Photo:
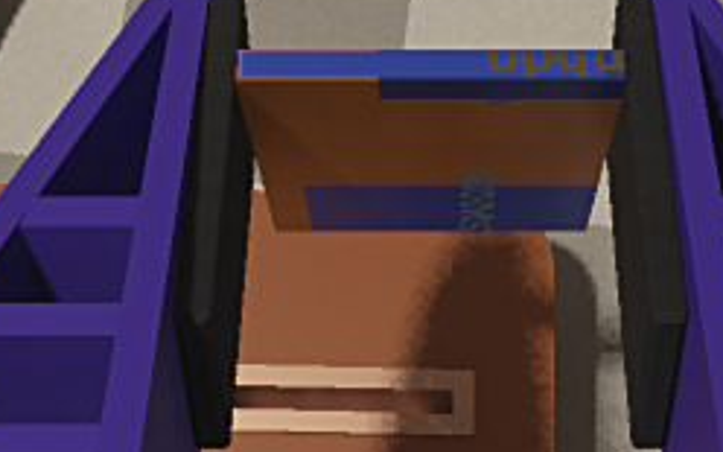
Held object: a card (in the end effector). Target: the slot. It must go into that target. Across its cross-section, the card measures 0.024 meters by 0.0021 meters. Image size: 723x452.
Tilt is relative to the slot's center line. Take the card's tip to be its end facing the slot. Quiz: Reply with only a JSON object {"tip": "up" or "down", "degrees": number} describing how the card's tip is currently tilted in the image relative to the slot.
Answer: {"tip": "up", "degrees": 1.6}

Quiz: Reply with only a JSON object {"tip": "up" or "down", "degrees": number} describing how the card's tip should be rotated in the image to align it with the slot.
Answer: {"tip": "down", "degrees": 1.6}

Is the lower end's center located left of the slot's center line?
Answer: No

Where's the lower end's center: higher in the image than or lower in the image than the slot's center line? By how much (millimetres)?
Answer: Higher, 4 mm

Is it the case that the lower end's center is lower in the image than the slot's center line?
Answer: No

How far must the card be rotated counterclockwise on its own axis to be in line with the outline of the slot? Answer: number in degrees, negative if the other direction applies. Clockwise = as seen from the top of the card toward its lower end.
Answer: -1.2

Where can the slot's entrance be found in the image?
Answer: (328, 399)

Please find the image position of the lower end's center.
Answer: (430, 220)

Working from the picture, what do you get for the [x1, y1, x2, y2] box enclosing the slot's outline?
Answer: [202, 383, 453, 414]

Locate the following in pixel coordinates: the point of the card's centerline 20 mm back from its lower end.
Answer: (430, 131)

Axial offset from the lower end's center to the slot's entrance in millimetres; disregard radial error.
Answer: Hard to tell from nearly end-on: about 26 to 45 mm. A side view would settle it.

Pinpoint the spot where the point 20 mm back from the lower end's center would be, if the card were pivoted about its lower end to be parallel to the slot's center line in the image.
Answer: (437, 123)

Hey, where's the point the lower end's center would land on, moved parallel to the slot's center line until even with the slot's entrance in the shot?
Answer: (421, 356)
